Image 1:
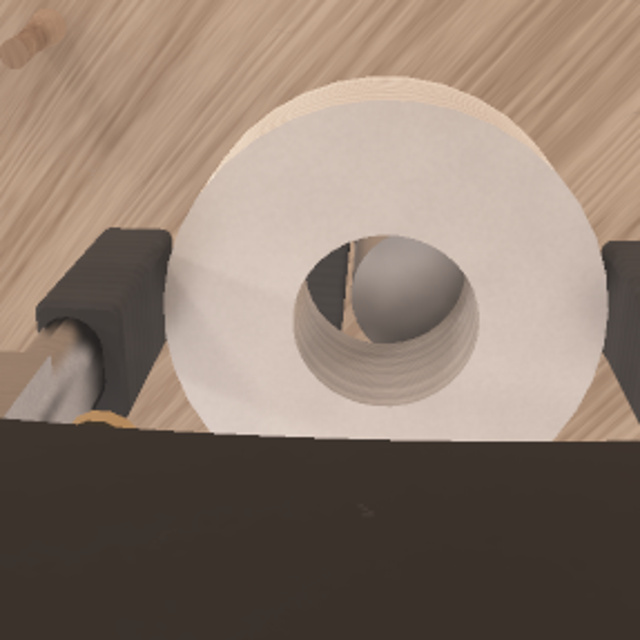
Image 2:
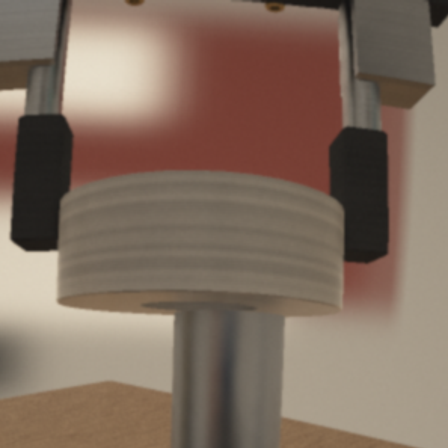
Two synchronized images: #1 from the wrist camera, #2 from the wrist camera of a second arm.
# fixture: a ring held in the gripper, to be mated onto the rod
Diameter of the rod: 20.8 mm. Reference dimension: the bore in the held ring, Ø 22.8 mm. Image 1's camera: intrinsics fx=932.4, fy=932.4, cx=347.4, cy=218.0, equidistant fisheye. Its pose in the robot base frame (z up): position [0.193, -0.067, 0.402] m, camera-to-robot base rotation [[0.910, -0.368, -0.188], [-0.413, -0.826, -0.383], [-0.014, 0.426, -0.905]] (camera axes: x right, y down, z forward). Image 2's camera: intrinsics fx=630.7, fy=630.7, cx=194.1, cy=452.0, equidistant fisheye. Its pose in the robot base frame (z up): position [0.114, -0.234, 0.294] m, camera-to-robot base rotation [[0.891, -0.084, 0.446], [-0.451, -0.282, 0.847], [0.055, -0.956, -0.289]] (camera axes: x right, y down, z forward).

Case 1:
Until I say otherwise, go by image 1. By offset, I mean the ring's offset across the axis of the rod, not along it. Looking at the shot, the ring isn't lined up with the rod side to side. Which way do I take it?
Right
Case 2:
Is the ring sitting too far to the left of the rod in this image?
Yes
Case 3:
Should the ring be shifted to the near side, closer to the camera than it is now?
No
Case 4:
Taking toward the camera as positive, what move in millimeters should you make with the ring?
-5.0 mm
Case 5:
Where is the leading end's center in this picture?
(385, 270)
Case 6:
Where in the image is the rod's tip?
(422, 296)
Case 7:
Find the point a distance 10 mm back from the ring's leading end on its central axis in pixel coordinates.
(385, 296)
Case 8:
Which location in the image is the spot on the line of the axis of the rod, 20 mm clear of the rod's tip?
(429, 355)
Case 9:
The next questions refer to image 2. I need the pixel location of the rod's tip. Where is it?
(229, 314)
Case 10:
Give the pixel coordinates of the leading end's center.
(198, 306)
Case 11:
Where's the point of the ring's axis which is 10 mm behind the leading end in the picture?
(200, 256)
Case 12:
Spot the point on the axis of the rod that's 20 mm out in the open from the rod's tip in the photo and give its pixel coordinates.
(232, 210)
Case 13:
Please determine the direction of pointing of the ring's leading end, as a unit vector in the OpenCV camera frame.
[-0.03, 0.99, 0.15]
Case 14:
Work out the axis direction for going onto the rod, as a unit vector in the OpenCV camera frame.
[-0.03, 0.99, 0.15]
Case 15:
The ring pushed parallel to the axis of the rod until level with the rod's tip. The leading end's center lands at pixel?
(198, 315)
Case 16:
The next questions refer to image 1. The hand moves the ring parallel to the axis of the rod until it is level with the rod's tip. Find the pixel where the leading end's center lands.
(385, 266)
